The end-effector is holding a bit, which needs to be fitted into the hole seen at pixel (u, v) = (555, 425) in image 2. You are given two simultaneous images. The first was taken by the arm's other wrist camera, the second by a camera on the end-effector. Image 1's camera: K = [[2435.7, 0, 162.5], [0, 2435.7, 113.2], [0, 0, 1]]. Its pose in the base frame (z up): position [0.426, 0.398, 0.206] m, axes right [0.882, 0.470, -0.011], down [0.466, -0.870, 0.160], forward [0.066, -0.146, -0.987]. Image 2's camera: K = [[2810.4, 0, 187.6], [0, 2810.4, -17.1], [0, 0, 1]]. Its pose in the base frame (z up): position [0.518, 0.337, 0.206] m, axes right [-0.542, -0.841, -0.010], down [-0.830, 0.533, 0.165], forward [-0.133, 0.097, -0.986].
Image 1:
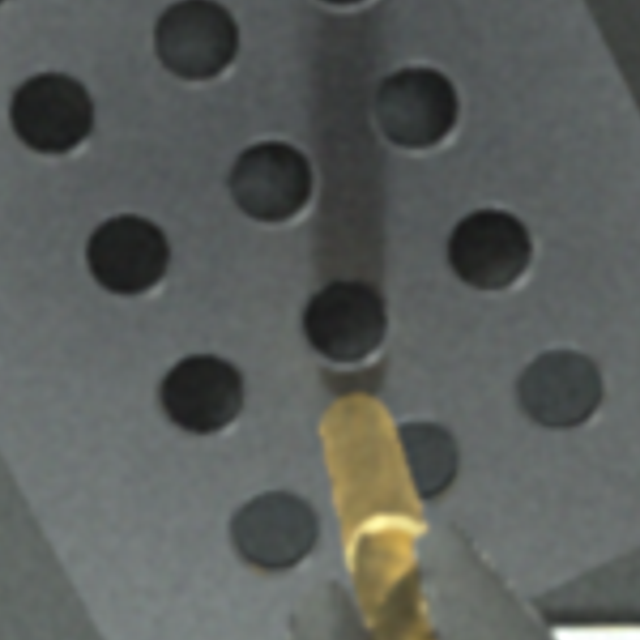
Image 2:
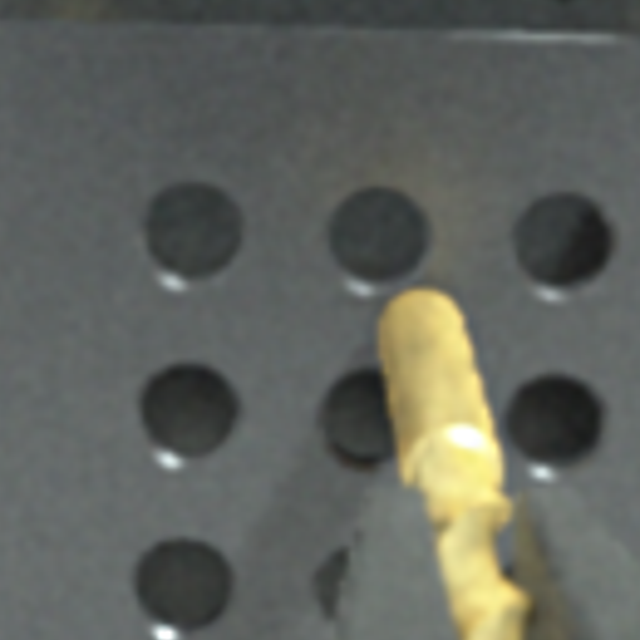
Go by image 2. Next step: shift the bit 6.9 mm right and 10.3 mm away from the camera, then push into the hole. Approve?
Yes. It's already straight, so go ahead.
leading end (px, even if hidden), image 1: (356, 427)
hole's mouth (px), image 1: (202, 395)
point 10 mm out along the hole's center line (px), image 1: (203, 431)
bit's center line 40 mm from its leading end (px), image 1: (404, 608)
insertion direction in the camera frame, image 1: [0.01, -0.16, 0.99]
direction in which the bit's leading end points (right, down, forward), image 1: [0.00, -0.16, 0.99]
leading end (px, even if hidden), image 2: (420, 328)
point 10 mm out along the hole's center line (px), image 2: (573, 474)
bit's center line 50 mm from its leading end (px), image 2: (481, 605)
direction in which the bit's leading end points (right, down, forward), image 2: [0.02, -0.16, 0.99]
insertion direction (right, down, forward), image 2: [0.01, -0.16, 0.99]
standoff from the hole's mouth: 2.2 mm
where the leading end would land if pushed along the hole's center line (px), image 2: (417, 319)
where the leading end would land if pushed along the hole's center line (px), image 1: (354, 419)
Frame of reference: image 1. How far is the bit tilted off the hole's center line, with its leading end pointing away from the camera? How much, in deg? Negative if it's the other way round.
0
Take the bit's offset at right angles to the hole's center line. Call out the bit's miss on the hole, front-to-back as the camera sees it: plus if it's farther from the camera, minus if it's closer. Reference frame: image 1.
+3.5 mm
